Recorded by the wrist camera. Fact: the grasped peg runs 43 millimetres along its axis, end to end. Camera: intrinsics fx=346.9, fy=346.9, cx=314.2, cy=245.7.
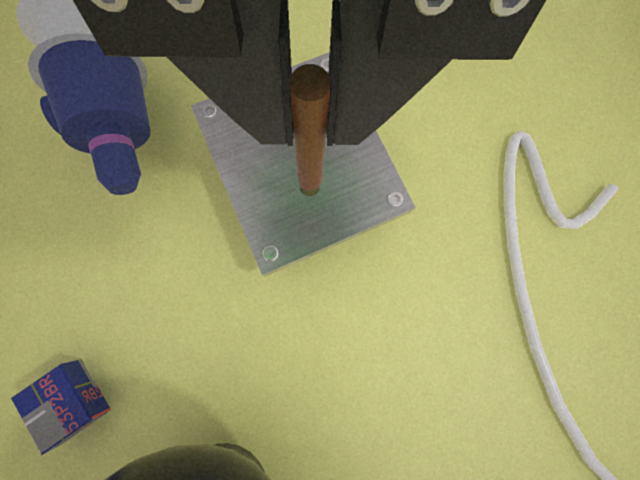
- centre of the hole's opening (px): [309, 186]
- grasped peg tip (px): [309, 179]
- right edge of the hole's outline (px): [320, 186]
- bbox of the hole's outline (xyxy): [298, 175, 320, 196]
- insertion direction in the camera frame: [-0.01, 0.18, 0.98]
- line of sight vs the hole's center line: 20 deg
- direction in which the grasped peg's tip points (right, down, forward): [-0.01, 0.18, 0.98]
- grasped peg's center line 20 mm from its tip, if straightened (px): [310, 146]
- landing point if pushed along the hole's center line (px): [309, 203]
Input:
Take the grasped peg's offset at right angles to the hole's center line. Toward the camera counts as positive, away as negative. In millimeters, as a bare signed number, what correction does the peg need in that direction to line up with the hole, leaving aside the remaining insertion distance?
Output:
-6.3
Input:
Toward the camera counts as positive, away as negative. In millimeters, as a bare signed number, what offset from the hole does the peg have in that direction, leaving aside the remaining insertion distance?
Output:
6.3
